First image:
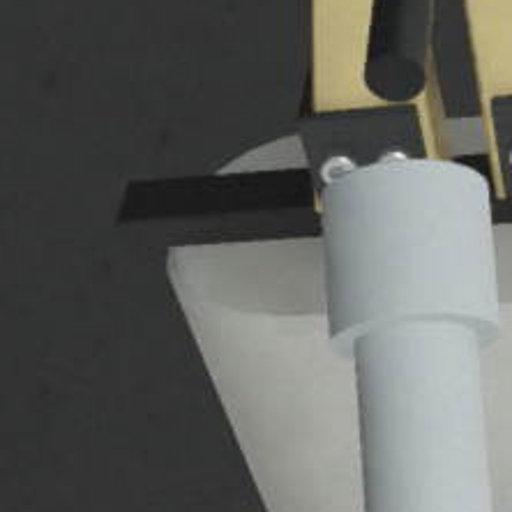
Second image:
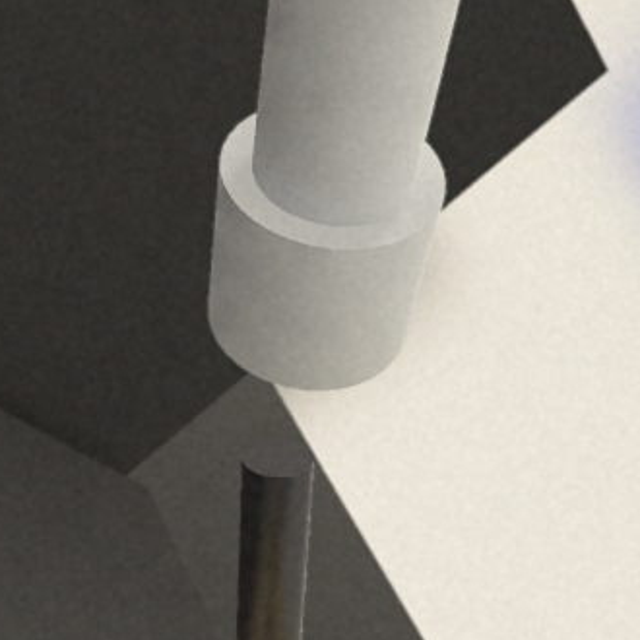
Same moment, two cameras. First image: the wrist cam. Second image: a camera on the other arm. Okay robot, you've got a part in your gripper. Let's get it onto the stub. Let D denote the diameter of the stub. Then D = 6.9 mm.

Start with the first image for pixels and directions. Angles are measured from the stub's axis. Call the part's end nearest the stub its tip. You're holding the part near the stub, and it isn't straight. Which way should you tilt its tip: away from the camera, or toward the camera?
away

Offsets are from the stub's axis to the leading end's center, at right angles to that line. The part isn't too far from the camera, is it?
Yes, it is.

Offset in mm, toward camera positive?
-0.8 mm

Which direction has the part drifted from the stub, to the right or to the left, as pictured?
It has drifted to the right.

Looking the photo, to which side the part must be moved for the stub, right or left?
Left

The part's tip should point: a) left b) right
b

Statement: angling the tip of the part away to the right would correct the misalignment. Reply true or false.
true
